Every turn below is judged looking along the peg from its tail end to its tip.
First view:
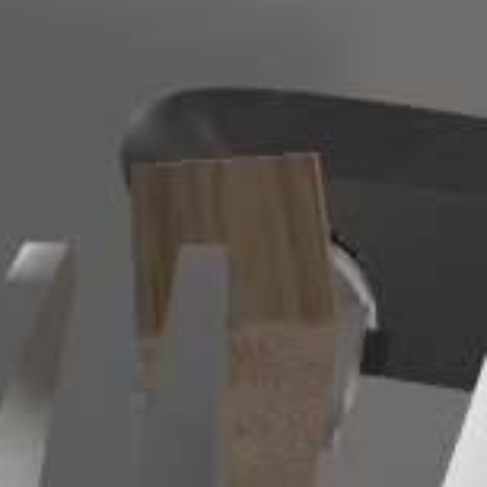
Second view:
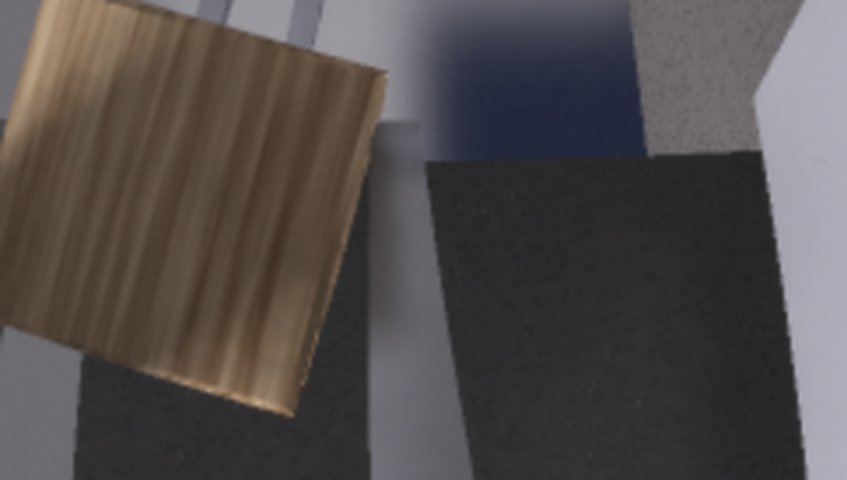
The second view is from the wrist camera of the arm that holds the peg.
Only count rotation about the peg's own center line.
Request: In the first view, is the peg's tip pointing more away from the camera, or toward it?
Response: Toward
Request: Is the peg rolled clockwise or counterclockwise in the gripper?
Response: Clockwise
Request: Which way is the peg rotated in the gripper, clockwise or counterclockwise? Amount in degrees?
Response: Clockwise, 16°
